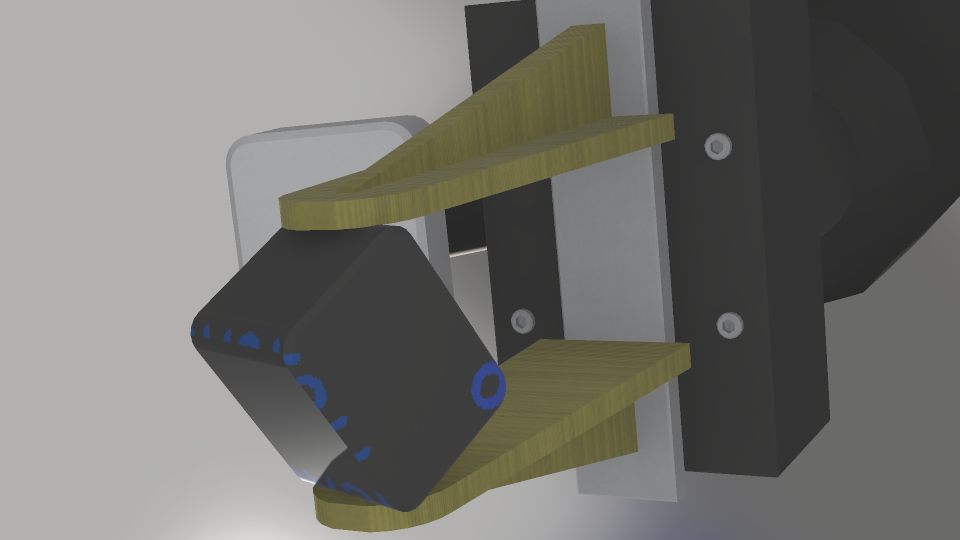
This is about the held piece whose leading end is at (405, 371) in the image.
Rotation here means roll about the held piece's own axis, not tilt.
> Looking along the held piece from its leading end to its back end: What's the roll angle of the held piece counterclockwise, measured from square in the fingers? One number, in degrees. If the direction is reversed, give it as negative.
32
